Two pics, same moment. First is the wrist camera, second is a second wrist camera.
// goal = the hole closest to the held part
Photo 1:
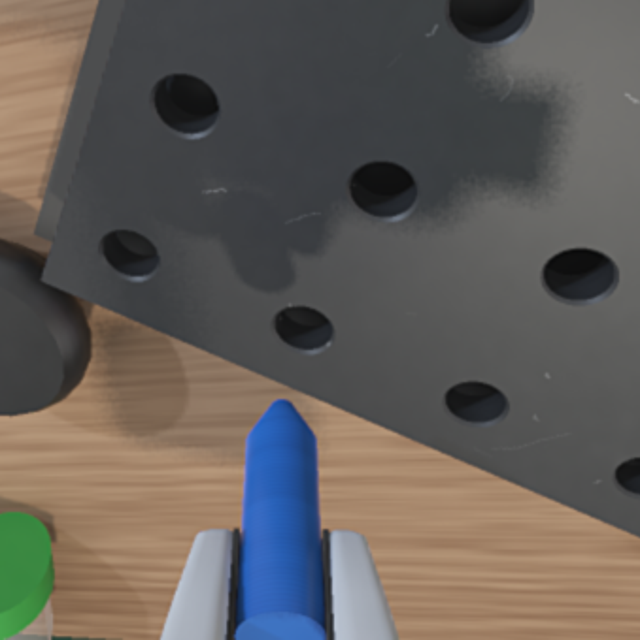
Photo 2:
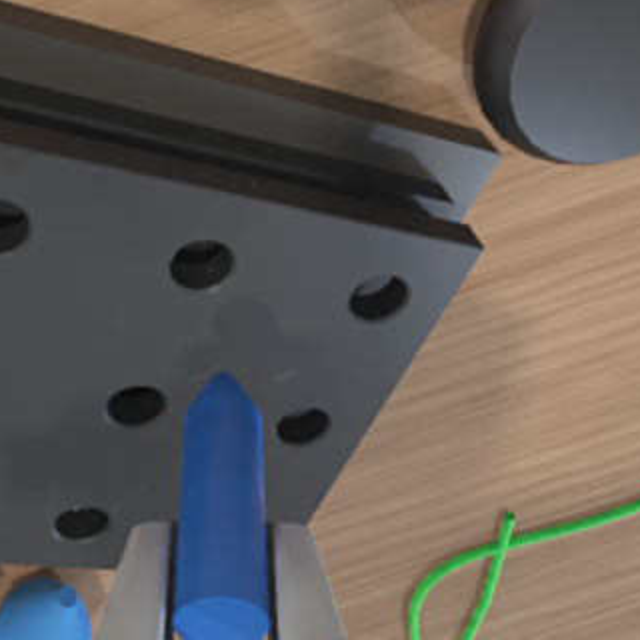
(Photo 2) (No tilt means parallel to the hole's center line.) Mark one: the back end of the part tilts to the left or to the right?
left
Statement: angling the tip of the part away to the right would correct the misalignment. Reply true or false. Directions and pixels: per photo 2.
false
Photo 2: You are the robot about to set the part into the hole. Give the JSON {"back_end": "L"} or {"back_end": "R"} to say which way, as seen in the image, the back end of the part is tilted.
{"back_end": "L"}
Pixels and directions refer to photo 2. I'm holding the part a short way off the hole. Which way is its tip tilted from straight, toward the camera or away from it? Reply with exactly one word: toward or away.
away
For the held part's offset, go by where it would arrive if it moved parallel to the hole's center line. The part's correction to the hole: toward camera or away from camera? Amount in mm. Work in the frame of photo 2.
Toward camera, 4 mm.
